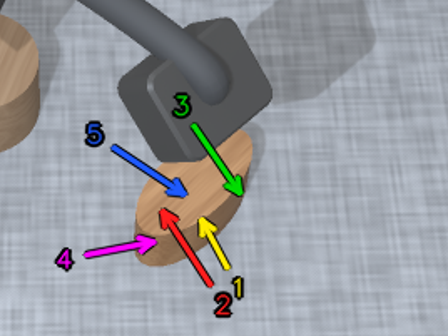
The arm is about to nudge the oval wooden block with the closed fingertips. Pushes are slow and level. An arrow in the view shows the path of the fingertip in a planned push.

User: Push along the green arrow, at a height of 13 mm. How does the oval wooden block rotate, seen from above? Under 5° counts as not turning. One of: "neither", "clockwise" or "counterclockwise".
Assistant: clockwise
